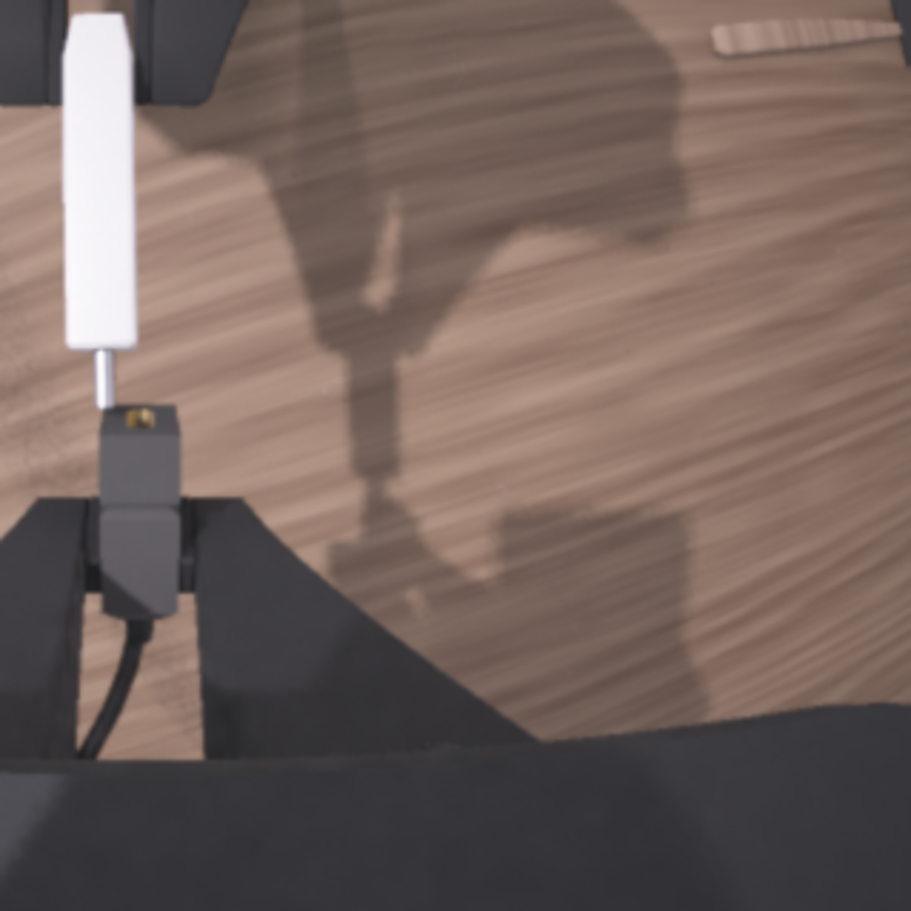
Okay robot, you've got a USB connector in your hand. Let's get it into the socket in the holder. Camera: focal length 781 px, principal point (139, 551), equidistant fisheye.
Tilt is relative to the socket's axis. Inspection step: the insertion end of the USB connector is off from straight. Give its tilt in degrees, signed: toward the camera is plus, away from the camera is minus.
11.9°
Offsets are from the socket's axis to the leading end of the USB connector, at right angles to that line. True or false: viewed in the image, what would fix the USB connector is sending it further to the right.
True
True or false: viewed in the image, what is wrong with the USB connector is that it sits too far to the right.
False
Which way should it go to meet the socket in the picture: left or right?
Right
